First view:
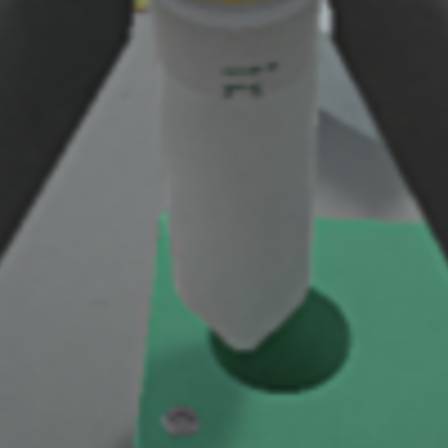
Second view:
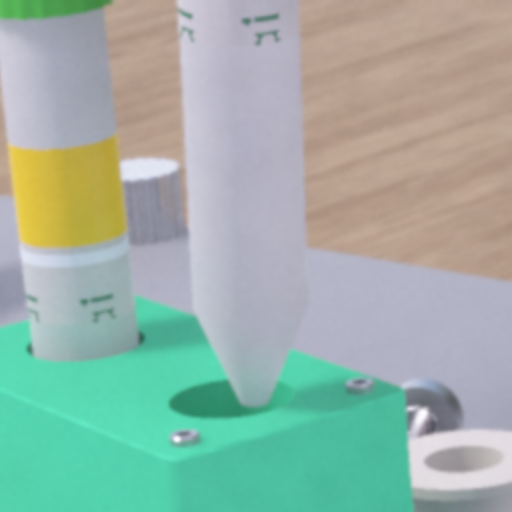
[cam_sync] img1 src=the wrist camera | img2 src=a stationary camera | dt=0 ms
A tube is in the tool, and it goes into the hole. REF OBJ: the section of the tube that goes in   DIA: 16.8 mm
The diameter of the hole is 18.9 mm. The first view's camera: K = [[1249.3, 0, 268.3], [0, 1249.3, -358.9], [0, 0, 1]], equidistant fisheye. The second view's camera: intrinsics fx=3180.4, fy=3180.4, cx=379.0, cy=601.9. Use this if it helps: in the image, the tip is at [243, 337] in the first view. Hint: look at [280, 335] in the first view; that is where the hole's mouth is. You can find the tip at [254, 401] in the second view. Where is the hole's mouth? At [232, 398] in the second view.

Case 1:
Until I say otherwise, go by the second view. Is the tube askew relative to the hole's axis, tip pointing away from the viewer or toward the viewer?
away
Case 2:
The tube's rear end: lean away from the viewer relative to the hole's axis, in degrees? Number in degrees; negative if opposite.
-4
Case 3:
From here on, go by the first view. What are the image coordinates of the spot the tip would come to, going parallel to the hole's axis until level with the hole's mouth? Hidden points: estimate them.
[243, 338]
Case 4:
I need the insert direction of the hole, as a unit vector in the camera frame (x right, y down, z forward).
[-0.08, 0.90, 0.42]
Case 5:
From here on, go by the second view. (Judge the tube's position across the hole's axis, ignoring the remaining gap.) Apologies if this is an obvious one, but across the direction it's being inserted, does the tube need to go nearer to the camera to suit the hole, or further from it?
further
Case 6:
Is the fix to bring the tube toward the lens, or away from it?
Away from the lens, 4 mm.
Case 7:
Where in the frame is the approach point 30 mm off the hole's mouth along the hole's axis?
[213, 201]
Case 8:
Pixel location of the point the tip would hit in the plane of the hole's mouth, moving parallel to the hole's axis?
[254, 403]
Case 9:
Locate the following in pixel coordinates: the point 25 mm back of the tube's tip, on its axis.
[248, 240]
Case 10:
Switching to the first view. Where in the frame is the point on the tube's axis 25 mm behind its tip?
[240, 224]
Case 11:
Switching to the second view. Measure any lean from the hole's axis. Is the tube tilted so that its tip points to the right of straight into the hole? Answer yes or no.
no
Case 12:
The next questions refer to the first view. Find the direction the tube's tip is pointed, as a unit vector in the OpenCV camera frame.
[0.00, 0.90, 0.43]
